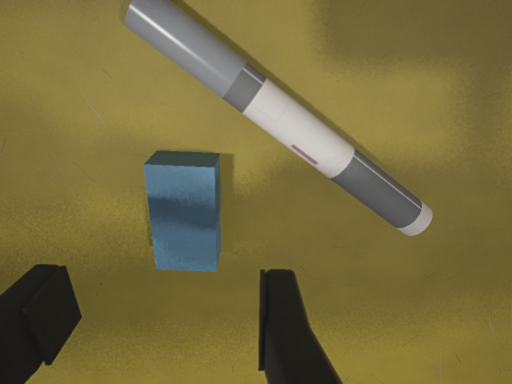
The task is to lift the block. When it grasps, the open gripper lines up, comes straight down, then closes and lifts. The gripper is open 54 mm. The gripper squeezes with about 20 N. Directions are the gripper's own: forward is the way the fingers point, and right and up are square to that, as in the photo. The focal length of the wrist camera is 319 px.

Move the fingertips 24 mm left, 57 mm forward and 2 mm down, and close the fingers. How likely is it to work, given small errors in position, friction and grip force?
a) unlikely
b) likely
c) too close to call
a

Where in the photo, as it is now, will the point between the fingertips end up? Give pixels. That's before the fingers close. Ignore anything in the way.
(148, 206)

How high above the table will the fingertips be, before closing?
6 mm
